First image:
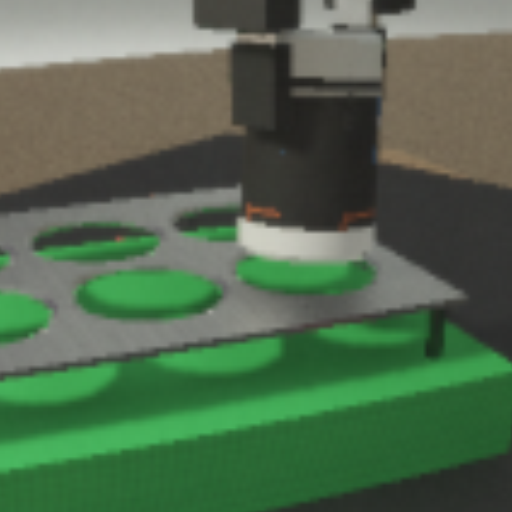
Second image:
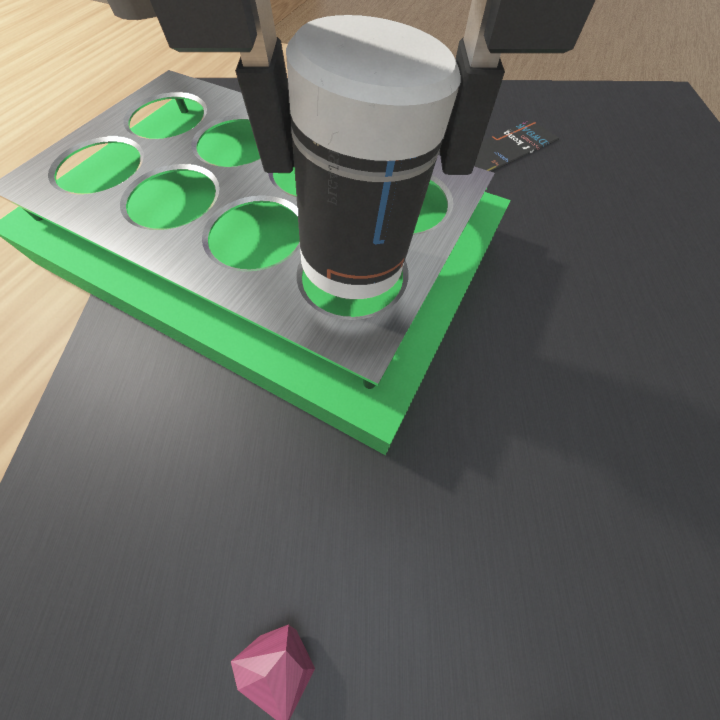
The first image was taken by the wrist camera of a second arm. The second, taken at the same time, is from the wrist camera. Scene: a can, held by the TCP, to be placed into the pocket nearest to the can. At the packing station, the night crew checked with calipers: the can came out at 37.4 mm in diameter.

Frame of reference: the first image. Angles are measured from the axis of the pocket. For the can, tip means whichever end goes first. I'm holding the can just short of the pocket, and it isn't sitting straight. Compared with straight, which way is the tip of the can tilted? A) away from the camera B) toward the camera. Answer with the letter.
B
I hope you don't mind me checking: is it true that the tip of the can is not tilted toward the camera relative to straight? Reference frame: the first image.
No
